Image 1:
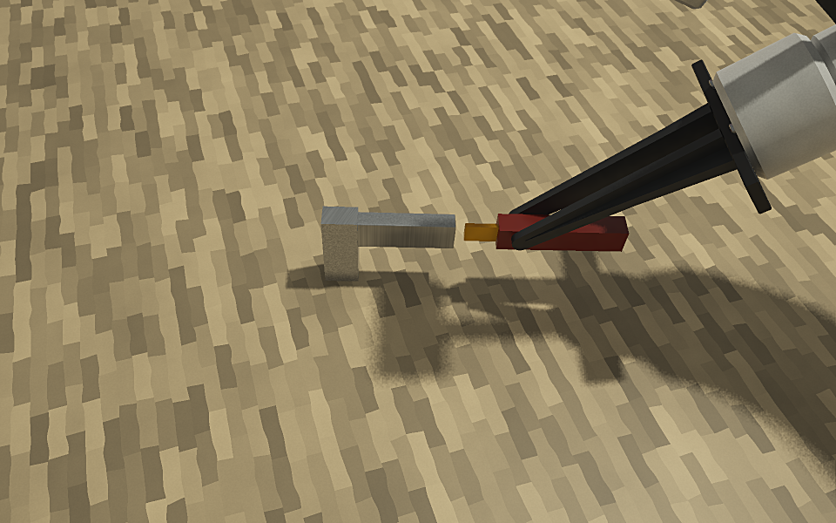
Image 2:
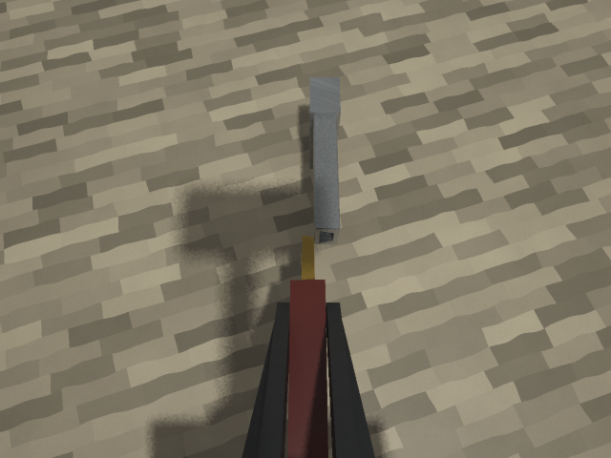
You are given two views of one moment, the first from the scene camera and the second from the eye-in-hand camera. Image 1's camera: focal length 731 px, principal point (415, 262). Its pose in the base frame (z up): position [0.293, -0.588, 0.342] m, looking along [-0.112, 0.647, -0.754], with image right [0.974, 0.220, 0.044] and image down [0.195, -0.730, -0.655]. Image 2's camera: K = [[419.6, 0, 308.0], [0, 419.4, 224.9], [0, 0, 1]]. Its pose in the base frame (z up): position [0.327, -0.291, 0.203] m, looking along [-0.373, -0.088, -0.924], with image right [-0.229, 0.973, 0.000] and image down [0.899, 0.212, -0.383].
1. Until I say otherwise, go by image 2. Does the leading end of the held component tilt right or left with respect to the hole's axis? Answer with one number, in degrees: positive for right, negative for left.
-0.1
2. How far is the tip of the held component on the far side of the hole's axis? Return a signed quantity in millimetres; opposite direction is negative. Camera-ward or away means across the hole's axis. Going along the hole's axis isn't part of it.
-8.8
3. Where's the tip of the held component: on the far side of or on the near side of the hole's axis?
near side
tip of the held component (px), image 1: (464, 230)
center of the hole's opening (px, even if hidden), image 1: (454, 231)
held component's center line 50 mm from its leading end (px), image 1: (553, 232)
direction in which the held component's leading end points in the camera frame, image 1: [-1.00, -0.02, -0.04]
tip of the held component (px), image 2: (308, 240)
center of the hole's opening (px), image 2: (326, 237)
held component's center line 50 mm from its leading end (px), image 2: (308, 374)
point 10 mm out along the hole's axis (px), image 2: (326, 259)
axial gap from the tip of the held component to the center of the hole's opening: 4.7 mm
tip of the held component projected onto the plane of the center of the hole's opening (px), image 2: (308, 229)
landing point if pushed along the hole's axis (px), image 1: (456, 230)
